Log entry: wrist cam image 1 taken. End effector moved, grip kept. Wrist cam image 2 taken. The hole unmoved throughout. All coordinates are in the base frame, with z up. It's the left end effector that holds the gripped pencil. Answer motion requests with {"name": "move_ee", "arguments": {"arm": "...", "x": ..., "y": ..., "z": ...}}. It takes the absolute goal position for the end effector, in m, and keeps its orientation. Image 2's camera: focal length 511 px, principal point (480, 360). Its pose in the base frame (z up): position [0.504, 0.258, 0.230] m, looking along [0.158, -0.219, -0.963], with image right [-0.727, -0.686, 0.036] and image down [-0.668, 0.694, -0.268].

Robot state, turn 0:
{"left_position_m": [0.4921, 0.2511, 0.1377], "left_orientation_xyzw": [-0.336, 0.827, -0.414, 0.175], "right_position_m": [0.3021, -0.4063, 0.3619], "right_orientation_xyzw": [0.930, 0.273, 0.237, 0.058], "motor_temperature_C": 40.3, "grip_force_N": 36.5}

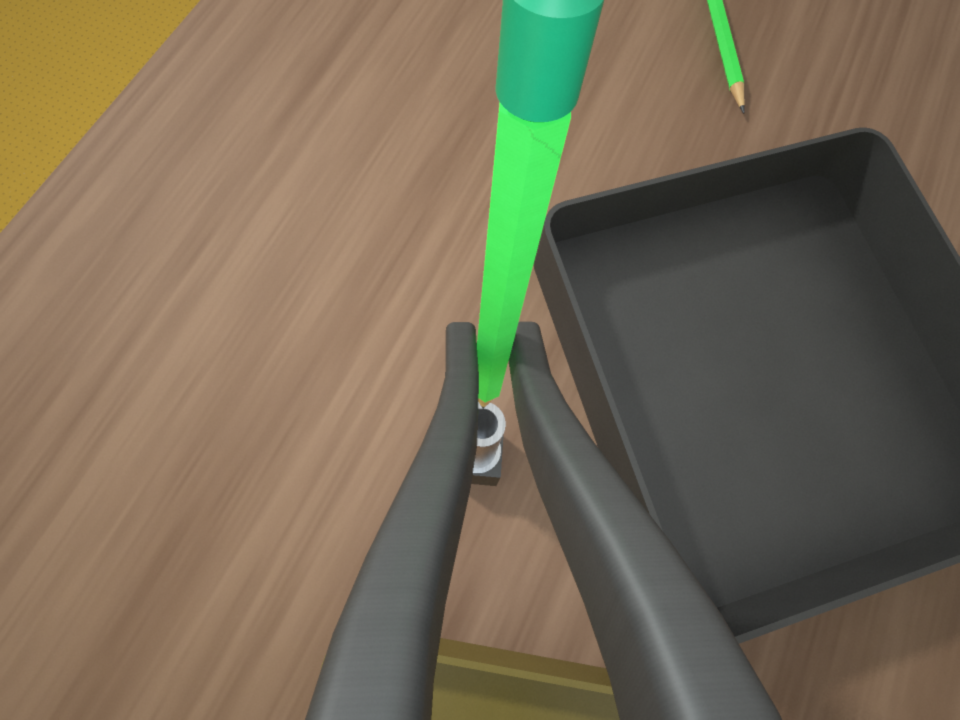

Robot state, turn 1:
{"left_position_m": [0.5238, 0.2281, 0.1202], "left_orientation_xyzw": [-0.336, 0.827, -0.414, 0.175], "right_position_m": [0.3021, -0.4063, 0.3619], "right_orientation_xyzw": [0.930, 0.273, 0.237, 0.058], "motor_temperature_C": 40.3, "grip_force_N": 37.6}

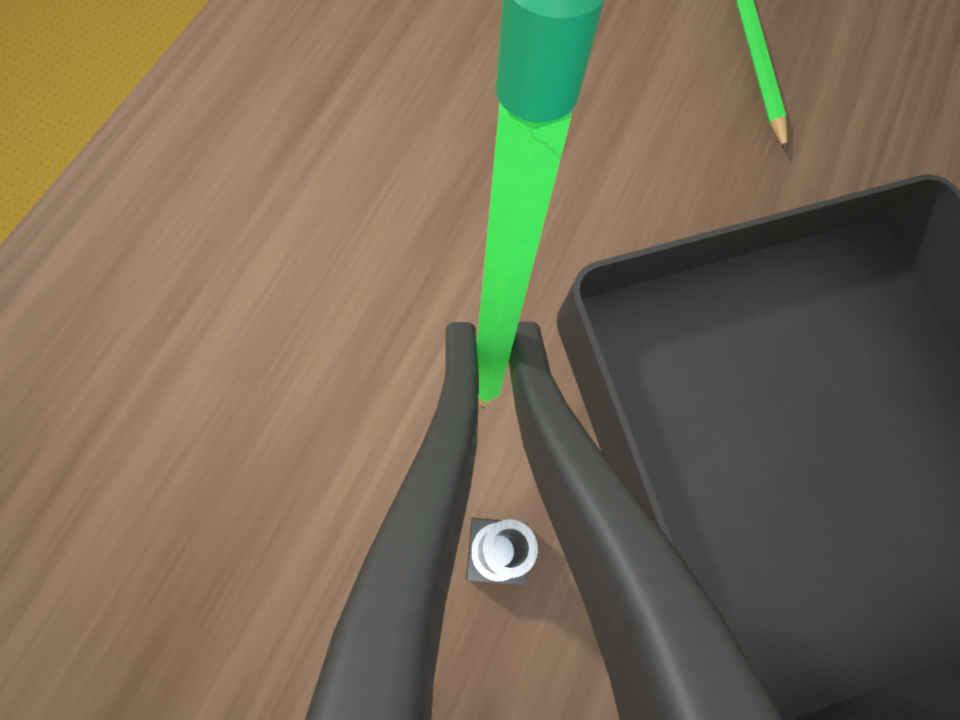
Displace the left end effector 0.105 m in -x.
{"name": "move_ee", "arguments": {"arm": "left", "x": 0.4188, "y": 0.2281, "z": 0.1202}}
